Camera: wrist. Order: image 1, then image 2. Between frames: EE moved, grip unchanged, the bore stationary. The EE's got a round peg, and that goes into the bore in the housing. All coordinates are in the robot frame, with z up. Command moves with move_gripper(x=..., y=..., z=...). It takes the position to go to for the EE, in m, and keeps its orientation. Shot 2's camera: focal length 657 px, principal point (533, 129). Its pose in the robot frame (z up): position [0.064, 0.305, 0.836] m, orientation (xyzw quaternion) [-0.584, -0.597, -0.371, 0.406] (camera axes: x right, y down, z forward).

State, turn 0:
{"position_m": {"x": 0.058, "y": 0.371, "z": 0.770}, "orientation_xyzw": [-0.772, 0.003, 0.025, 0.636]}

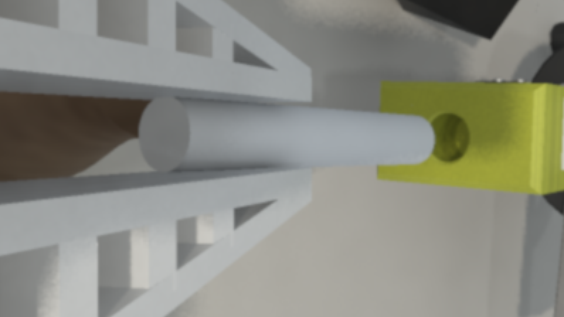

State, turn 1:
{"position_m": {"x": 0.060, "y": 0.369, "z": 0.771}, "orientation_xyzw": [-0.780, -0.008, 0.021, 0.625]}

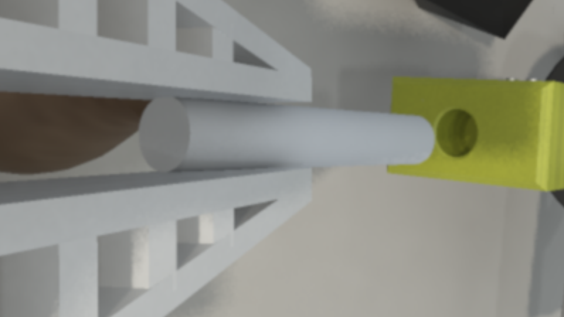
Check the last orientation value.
[-0.780, -0.008, 0.021, 0.625]
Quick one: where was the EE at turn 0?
{"x": 0.058, "y": 0.371, "z": 0.770}
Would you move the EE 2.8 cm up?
move_gripper(x=0.060, y=0.369, z=0.799)
